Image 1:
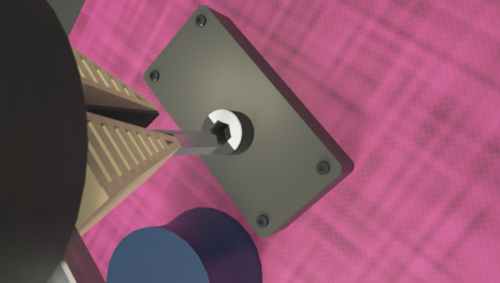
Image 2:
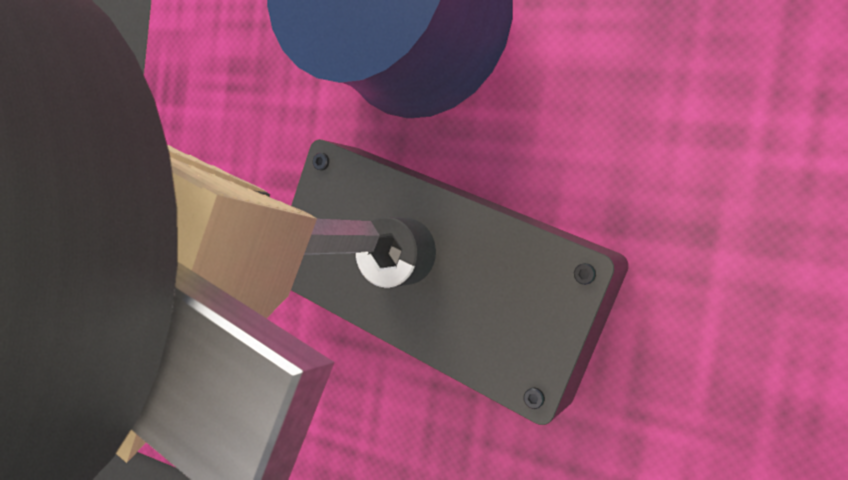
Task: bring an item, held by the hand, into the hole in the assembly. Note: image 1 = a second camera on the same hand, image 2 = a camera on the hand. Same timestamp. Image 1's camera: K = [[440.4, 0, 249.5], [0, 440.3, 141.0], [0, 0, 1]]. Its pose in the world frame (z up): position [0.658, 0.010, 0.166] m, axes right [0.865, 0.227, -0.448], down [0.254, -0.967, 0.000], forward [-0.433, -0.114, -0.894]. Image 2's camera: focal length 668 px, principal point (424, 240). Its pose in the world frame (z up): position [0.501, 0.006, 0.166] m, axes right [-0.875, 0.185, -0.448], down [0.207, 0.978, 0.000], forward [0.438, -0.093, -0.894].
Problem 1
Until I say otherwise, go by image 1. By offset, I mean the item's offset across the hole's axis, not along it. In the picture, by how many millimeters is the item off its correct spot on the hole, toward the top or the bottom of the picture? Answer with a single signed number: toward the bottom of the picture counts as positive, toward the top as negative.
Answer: +4 mm

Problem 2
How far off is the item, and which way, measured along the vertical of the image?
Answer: 4 mm toward the bottom

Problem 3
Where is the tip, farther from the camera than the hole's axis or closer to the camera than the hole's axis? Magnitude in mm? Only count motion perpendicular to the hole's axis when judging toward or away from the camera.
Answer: 0 mm

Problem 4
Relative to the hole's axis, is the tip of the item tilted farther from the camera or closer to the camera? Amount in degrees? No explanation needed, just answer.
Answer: 0°

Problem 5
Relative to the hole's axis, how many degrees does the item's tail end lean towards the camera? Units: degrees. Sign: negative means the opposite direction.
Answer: 0
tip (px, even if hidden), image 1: (209, 142)
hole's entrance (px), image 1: (220, 132)
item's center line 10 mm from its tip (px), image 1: (193, 142)
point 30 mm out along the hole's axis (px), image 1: (169, 130)
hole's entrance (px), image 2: (384, 252)
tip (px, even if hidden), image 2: (365, 237)
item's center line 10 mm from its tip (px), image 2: (341, 237)
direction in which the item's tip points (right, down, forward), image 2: [0.45, 0.00, 0.89]
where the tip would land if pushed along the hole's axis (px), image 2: (380, 237)
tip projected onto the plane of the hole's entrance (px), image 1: (219, 142)

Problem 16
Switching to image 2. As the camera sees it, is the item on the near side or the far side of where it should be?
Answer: the far side
